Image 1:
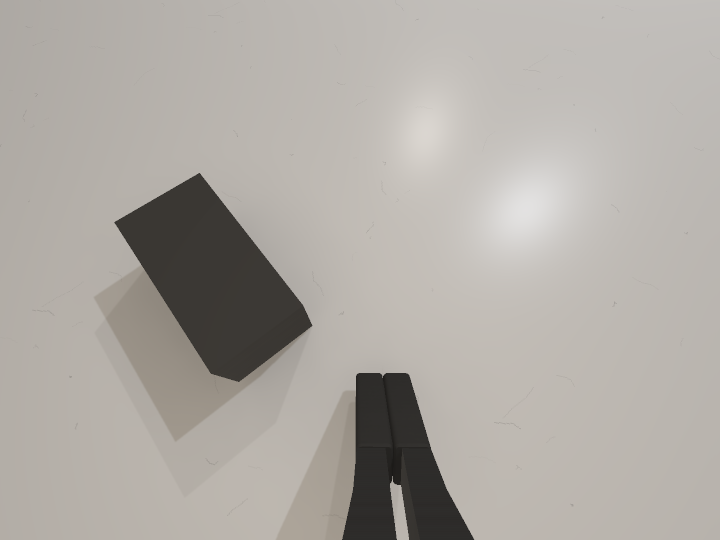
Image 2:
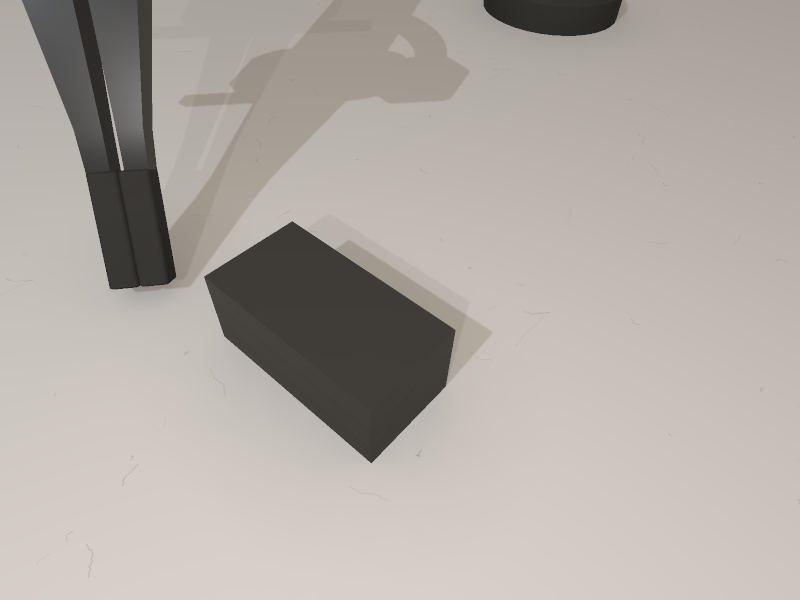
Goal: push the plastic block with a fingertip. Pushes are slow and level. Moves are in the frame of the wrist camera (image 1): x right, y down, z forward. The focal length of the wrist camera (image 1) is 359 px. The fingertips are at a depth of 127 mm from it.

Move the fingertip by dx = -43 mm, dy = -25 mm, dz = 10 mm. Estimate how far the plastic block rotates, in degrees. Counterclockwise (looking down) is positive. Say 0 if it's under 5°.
0
